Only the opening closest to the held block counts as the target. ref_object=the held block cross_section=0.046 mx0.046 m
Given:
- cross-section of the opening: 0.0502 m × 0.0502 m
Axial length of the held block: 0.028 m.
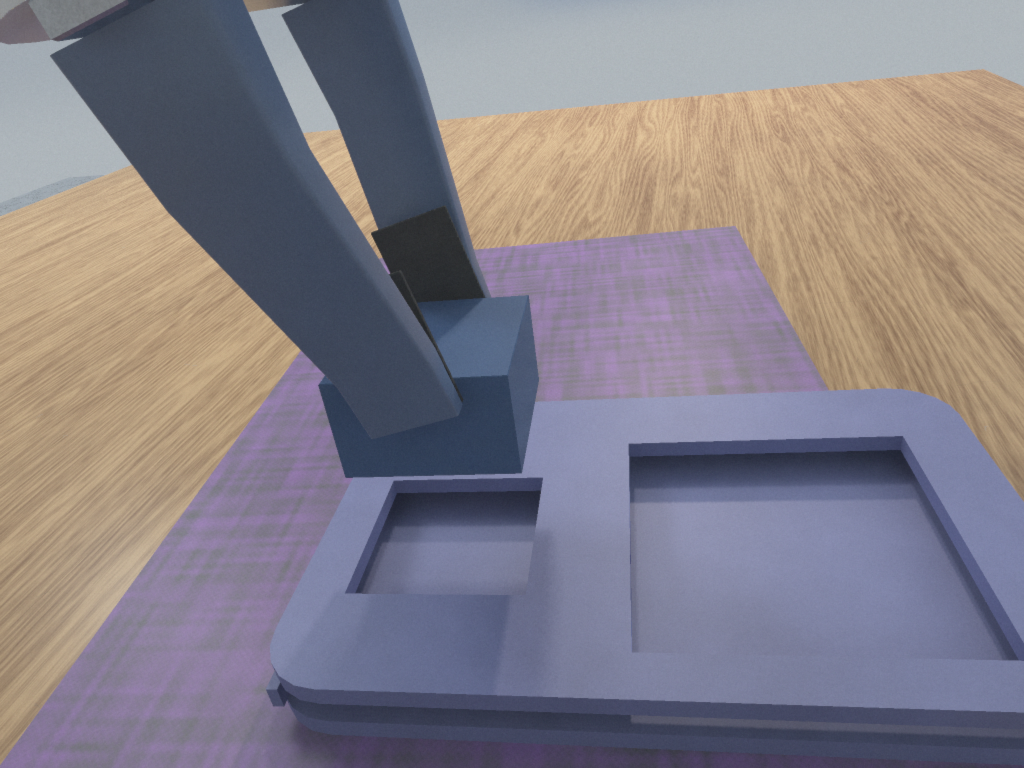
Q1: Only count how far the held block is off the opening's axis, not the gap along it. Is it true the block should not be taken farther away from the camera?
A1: Yes
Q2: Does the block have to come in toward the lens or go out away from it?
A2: in
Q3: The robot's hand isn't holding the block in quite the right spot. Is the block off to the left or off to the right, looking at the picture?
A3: It's off to the right.
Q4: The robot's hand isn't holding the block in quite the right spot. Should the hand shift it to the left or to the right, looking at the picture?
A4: It should shift it to the left.
